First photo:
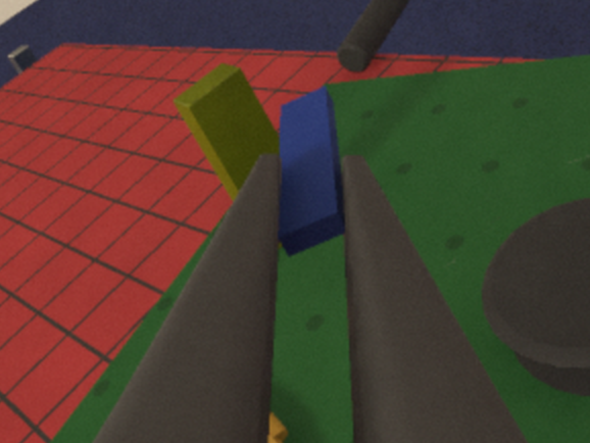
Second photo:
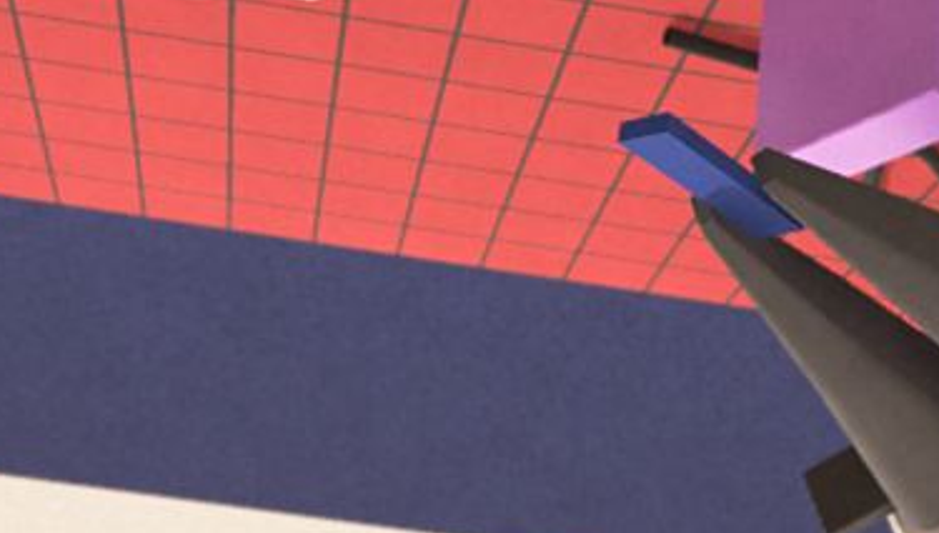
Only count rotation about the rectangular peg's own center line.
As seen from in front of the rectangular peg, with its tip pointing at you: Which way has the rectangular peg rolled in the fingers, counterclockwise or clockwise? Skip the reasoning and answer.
clockwise
